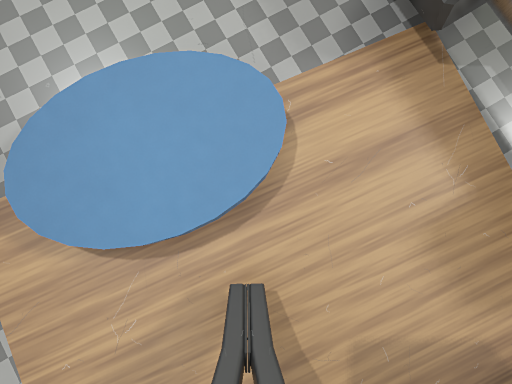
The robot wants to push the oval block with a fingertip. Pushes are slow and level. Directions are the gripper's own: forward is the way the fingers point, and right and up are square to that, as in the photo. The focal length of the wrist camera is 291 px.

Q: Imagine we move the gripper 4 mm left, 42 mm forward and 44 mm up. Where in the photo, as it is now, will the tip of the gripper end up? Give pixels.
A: [236, 161]

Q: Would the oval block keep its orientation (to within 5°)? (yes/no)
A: no

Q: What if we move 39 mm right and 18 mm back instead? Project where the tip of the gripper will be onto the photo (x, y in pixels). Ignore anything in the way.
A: [343, 331]

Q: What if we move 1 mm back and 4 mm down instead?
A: [247, 302]

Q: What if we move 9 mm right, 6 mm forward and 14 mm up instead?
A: [268, 263]

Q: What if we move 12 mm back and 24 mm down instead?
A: [247, 347]

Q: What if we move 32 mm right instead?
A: [317, 293]
